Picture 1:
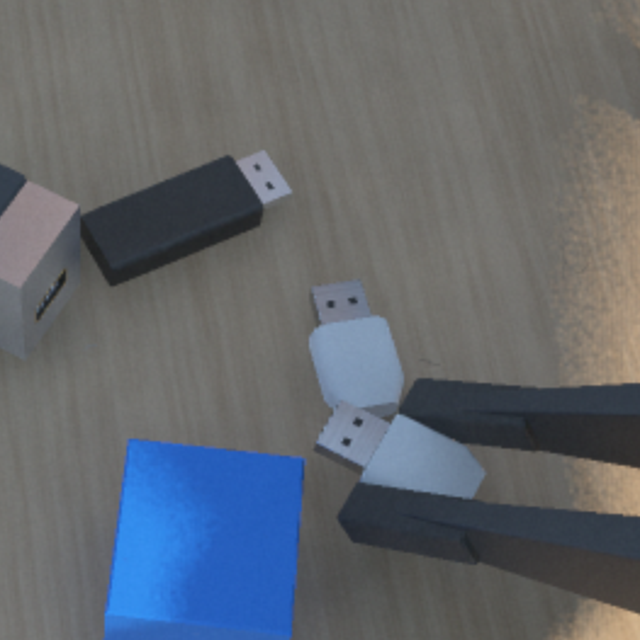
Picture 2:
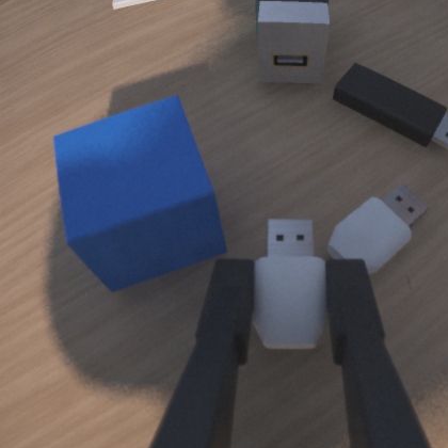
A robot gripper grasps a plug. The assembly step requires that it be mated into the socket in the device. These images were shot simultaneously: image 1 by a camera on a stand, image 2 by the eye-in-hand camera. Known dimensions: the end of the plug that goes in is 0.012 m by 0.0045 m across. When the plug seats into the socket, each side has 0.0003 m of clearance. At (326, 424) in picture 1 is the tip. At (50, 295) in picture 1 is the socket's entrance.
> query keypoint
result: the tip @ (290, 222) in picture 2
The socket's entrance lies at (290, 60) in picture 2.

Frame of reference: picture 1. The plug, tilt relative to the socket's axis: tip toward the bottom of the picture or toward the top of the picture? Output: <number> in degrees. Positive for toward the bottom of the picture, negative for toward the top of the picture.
0

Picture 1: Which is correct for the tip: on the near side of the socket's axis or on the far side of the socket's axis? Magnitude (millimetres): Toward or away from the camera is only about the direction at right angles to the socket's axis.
Near side, 3.3 mm

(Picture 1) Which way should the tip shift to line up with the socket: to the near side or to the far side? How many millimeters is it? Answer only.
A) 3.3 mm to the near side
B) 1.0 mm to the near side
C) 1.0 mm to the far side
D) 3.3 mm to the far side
D

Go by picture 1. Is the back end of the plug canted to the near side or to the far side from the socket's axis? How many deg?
Far side, 1°
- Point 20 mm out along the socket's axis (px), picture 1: (127, 333)
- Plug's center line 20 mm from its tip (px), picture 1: (411, 467)
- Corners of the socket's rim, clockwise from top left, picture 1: (64, 268), (65, 281), (36, 321), (36, 309)
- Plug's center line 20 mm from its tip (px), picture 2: (290, 292)
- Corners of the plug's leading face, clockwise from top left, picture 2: (267, 218), (312, 218), (311, 225), (268, 225)
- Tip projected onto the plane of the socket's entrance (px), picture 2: (290, 53)
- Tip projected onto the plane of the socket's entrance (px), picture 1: (49, 287)

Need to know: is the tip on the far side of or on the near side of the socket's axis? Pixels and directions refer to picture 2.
Near side
